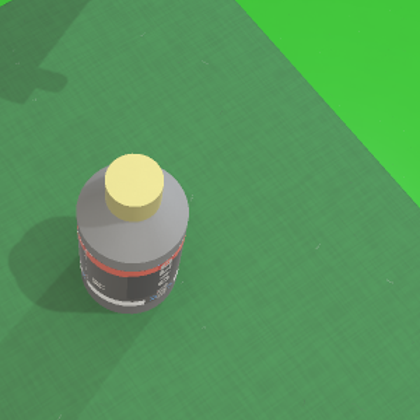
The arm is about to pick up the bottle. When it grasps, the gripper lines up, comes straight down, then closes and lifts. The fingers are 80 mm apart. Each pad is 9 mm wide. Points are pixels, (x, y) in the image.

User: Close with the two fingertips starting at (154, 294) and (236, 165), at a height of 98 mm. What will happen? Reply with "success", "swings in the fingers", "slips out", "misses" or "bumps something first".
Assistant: misses
